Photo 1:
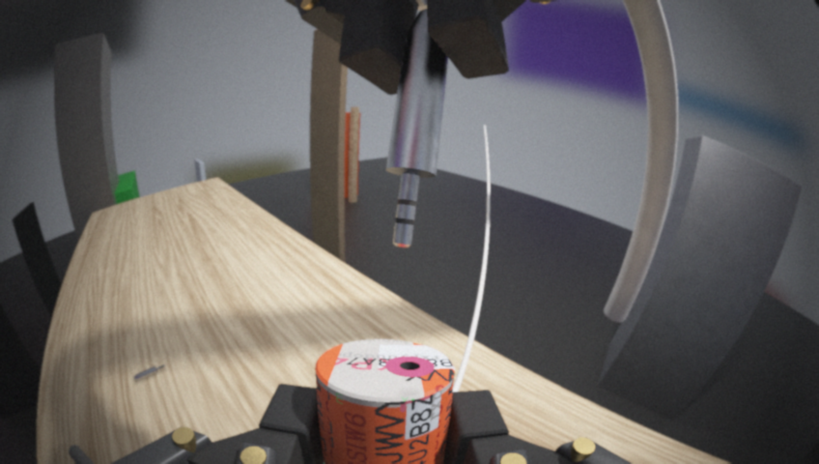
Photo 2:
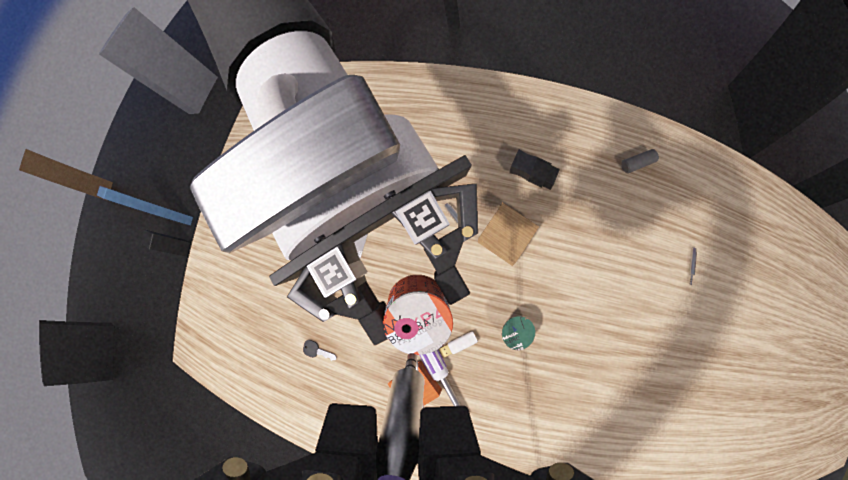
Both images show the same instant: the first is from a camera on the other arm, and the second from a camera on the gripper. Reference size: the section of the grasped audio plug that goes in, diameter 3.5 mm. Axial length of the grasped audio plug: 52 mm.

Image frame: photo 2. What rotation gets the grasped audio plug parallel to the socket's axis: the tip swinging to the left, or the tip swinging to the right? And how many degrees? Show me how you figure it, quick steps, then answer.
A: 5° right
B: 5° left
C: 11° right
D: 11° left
Tip at [412, 356]
30 mm back along its center line: [403, 416]
If it were straight, that would be at [413, 414]
The difference has a component of 10.1 px to the left
At about 3.93 px/mm, that's 10.1 / 3.93 = 2.6 mm
Its rear end leans asin(2.6 / 30) = 5° that way, so its tip points to the right
Answer: B

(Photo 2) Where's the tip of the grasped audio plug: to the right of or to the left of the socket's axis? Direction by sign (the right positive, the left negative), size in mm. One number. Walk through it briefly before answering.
Tip at [412, 356], socket at [406, 328]
Gap along the axis ≈ 24.3 mm
Pushed straight in, it lands at [411, 325]
Its miss has a component of 5.5 px to the right
Scale that way ≈ 2.43 px/mm
Offset = 5.5 / 2.43 = 2.3 mm
Answer: 2.3

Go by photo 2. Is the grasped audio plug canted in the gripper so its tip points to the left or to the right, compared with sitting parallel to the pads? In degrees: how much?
Right, 6°

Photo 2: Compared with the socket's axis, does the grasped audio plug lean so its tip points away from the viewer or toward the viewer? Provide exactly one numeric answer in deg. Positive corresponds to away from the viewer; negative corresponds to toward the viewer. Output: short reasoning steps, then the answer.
If it were straight, the grasped audio plug would be seen about 31° from end-on
It's seen about 33° from end-on
Its rear end leans 33 - 31 = 2° away from the viewer, so its tip points toward the viewer
Answer: -2

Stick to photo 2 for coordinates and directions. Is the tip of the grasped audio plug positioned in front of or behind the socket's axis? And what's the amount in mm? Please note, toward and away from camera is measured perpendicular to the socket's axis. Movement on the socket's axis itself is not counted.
In front, 1.3 mm

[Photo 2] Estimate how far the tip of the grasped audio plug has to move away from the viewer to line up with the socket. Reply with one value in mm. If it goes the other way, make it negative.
1.3
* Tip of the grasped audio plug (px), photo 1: [401, 246]
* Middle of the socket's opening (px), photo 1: [409, 365]
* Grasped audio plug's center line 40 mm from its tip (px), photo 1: [425, 56]
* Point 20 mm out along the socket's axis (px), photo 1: [414, 269]
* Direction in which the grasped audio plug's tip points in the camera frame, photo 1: [-0.13, 0.99, 0.06]
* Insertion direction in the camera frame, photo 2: [-0.03, -0.20, 0.98]
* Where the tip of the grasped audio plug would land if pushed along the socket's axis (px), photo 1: [397, 365]
